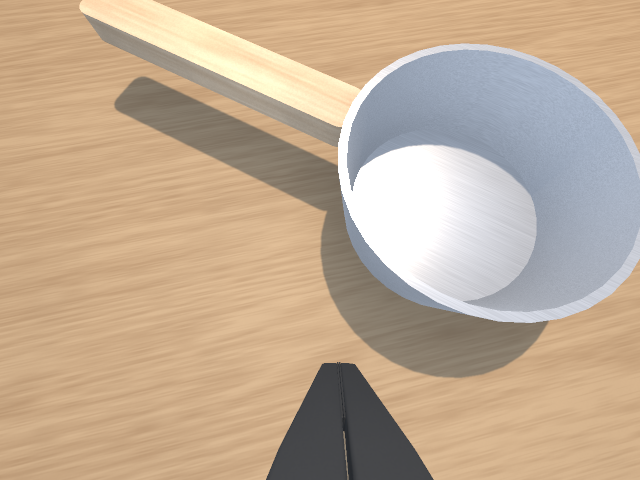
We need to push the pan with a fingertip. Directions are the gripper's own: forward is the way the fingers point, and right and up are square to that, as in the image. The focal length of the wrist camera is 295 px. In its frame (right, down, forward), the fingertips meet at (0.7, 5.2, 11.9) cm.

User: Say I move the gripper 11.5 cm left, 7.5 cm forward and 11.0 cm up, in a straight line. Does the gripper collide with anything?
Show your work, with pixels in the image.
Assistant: Path of the gripper's tip: (338, 368) to (120, 92)
Height above the table: 1.9 cm to 1.9 cm
Nothing is in the way.
Answer: No

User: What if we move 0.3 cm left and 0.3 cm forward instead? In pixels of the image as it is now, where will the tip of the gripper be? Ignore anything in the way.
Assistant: (330, 362)

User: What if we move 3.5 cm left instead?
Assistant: (252, 366)

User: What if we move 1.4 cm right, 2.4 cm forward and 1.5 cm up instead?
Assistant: (366, 306)
